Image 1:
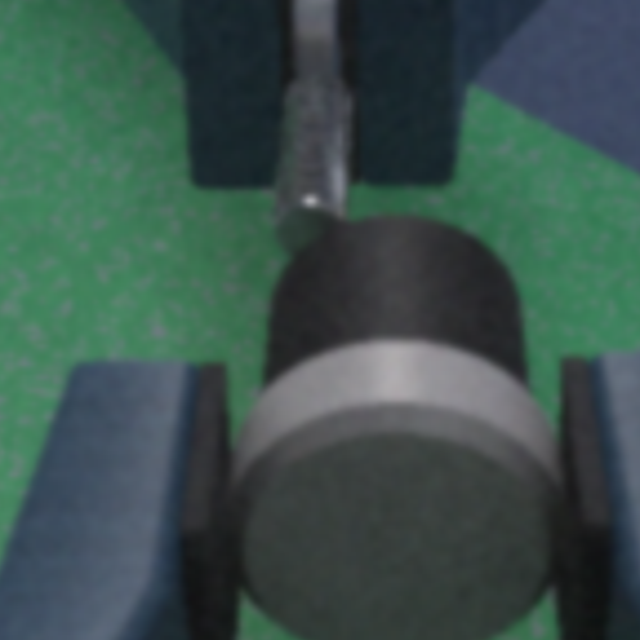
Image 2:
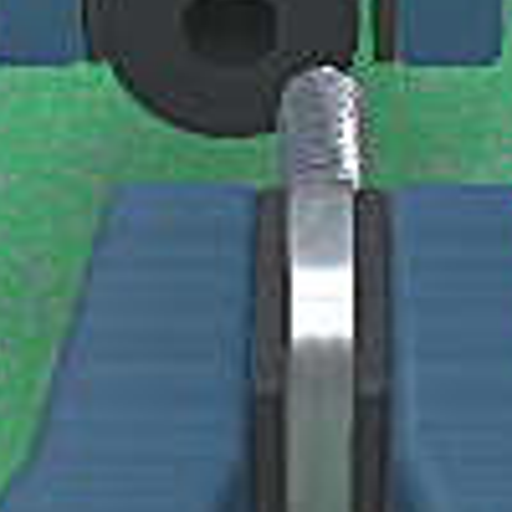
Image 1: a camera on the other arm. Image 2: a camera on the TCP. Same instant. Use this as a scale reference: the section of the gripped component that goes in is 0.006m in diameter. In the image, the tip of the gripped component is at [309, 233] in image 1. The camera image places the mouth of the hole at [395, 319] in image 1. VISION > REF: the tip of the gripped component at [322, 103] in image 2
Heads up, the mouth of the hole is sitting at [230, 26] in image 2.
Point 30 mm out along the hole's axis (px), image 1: [395, 111]
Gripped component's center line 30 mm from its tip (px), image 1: [321, 48]
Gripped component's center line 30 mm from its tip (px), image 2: [318, 387]
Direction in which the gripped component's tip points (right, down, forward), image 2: [-0.03, -0.35, 0.93]
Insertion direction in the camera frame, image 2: [-0.03, -0.35, 0.93]
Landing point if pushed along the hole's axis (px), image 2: [323, 24]
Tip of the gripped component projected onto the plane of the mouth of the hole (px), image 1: [304, 318]
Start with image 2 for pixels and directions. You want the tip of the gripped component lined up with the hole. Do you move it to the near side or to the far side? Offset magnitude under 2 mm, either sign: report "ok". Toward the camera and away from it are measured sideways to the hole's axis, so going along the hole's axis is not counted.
ok
